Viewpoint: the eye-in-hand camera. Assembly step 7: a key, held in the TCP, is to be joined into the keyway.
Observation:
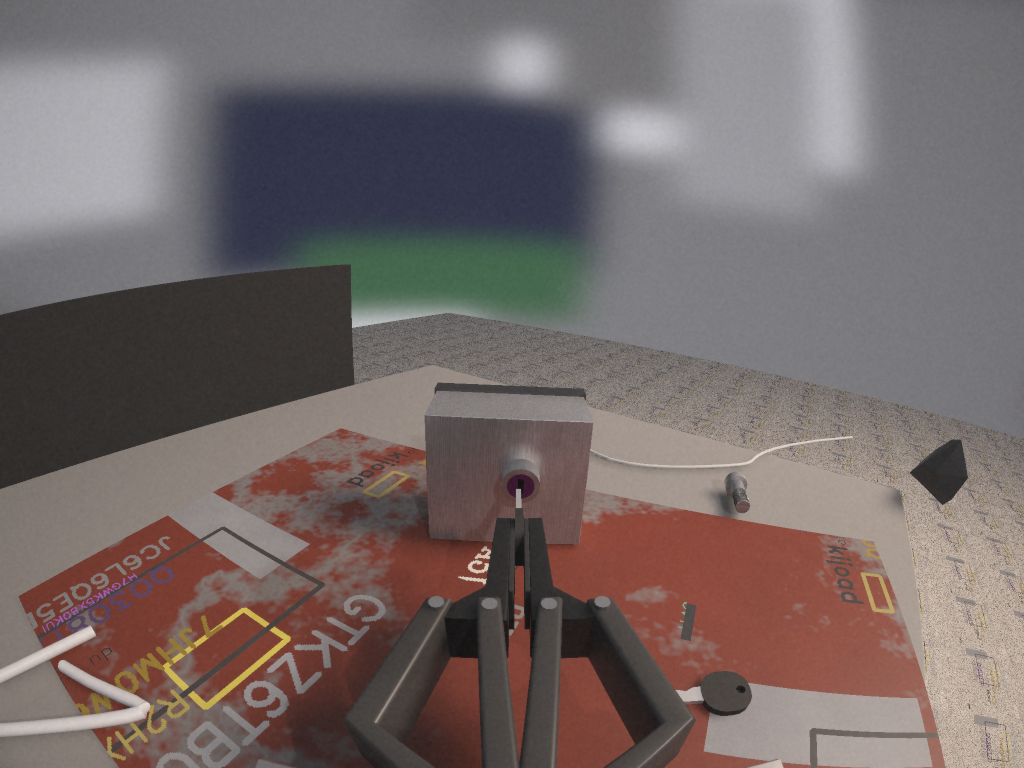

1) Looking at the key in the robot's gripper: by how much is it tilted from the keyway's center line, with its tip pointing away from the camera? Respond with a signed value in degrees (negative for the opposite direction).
7.1
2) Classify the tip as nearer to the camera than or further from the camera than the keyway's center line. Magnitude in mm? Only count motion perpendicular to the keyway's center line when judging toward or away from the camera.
2.9 mm nearer
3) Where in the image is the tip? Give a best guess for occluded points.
(518, 494)
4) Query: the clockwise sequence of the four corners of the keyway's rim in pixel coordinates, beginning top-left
(518, 479), (524, 479), (523, 493), (517, 493)
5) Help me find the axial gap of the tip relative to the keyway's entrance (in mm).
12.1
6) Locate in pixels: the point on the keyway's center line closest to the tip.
(520, 499)
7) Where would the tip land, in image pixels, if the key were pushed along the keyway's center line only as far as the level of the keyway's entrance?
(518, 481)
